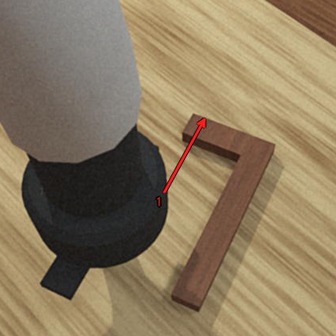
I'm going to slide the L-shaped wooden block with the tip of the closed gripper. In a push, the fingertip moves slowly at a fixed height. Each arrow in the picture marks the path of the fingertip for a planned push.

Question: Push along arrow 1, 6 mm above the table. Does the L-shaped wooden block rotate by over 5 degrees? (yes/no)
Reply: yes

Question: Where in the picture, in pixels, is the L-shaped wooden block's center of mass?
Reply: (223, 195)

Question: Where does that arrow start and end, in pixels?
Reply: From (164, 192) to (204, 119)
